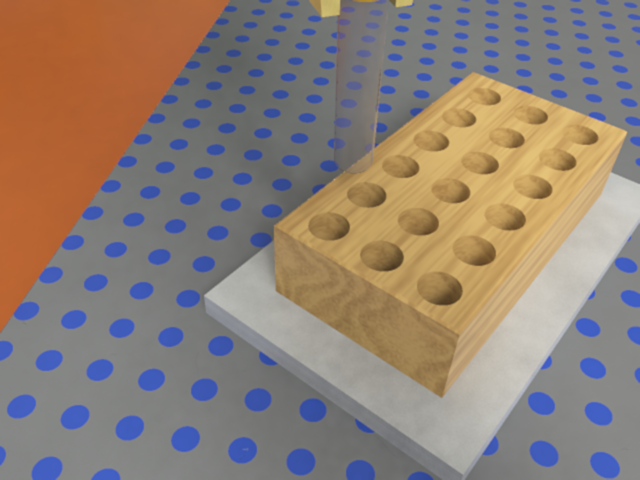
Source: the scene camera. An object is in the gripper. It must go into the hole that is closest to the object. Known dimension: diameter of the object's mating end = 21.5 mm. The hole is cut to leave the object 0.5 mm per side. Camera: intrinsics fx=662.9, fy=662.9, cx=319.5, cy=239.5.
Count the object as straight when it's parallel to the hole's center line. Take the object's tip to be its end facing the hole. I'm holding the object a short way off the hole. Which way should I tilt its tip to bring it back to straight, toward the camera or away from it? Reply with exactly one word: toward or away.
toward

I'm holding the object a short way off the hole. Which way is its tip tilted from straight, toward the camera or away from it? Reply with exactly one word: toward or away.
away

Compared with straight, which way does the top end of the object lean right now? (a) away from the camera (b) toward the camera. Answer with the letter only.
b

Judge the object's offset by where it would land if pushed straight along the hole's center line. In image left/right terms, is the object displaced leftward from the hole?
Yes

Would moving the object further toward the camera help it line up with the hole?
Yes

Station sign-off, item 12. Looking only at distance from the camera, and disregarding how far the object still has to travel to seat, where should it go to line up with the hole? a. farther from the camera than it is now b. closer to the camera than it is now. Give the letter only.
b
